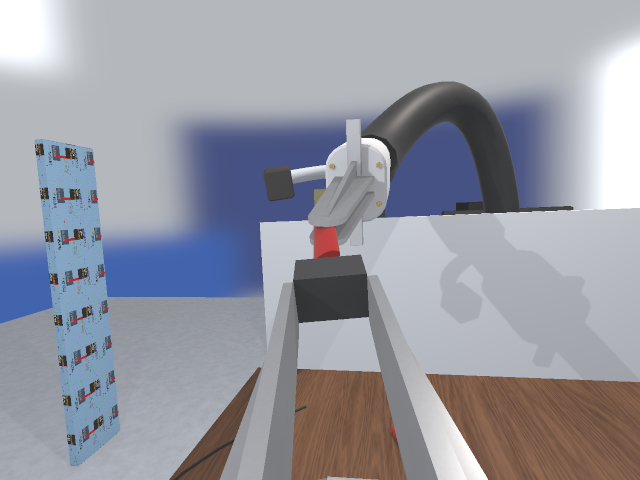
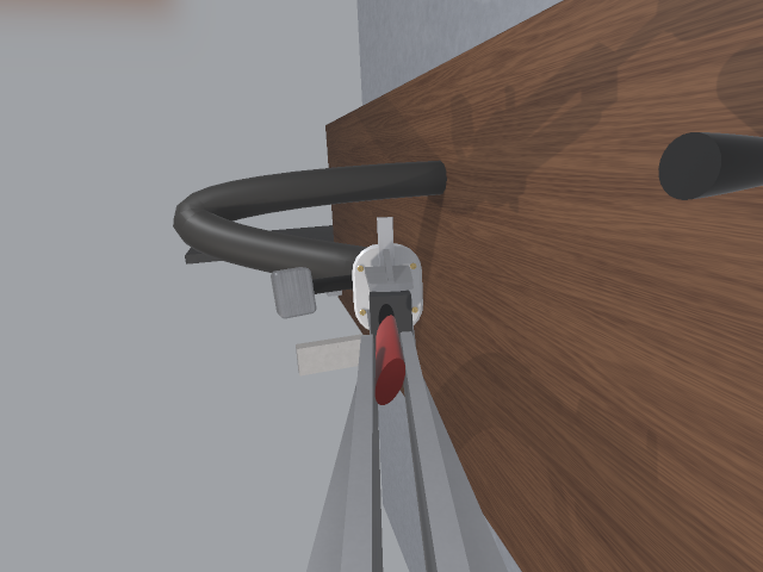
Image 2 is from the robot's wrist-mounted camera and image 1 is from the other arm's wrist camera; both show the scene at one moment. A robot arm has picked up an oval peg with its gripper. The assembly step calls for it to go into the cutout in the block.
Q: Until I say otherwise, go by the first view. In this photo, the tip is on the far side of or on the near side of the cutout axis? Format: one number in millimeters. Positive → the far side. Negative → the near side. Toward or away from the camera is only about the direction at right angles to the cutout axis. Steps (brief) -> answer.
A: Tip at (326, 259), cutout at (322, 273)
Gap along the axis ≈ 13.0 mm
Pushed straight in, it lands at (327, 271)
Its miss has a component of 1.4 px to the near side
Scale that way ≈ 2.1 px/mm
Offset = 1.4 / 2.1 = 0.7 mm
So: -0.7
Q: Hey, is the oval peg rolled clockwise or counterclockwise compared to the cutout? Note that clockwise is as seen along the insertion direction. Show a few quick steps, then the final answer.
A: Across its tip, its midline runs from (314, 266) to (339, 252)
Matched to the cutout, that would run from (312, 260) to (341, 258)
So it's rolled about 26° clockwise
So: Clockwise
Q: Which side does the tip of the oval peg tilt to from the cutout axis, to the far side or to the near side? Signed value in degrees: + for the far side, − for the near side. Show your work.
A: Tip at (326, 259)
30 mm back along its center line: (324, 237)
If it were straight, that would be at (324, 237)
The difference has a component of 0.1 px to the far side
At about 1.73 px/mm, that's 0.1 / 1.73 = 0.1 mm
Its tail end leans asin(0.1 / 30) = 0° that way
So: 0
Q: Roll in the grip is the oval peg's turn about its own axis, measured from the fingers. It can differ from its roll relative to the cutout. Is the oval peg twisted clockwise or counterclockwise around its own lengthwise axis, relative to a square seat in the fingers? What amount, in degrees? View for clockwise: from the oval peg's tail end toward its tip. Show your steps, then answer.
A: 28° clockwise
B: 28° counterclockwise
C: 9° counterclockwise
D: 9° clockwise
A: Across its tip, its midline runs from (314, 266) to (339, 252)
Square in the fingers, that would run from (311, 260) to (341, 258)
So it's rolled about 28° clockwise
So: A
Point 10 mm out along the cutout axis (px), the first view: (322, 263)
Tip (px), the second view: (386, 330)
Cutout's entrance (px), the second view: (386, 319)
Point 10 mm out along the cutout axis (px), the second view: (387, 324)
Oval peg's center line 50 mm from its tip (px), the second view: (388, 366)
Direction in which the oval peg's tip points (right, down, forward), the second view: [-0.01, -0.11, 0.99]
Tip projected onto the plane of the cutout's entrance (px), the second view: (385, 324)
